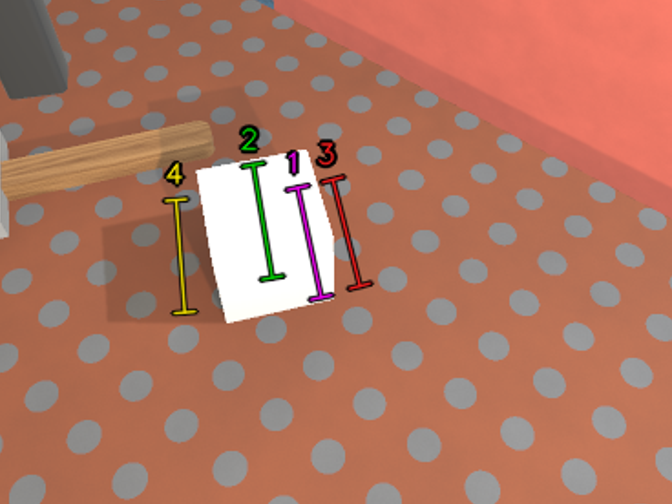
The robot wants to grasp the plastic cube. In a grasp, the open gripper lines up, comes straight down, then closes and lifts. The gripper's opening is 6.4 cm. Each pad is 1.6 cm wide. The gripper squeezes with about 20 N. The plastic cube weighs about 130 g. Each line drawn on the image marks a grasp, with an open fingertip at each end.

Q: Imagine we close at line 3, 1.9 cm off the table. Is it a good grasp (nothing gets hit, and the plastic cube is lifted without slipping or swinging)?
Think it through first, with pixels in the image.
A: Open fingertips: [332, 179] and [359, 286]
Way in: clear.
Between the pads: nothing. They close 0.3 cm to the side of it.
Answer: No
